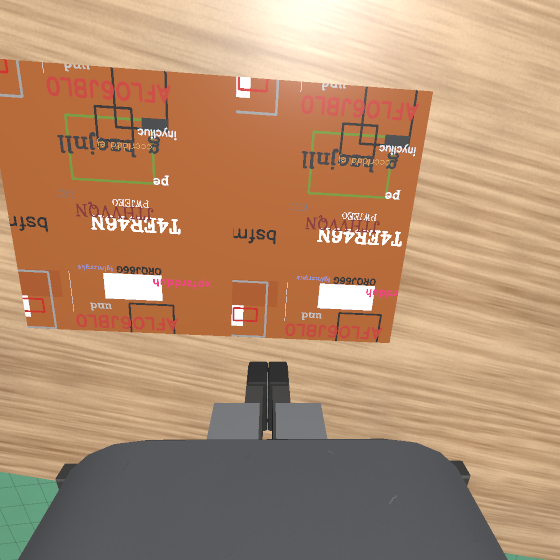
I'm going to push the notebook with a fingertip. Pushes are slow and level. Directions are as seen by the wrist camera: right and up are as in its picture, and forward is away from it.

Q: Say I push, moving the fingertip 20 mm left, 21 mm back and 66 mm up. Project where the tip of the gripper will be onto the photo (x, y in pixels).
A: [214, 231]

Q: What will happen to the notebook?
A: It slides along with almost no turn.
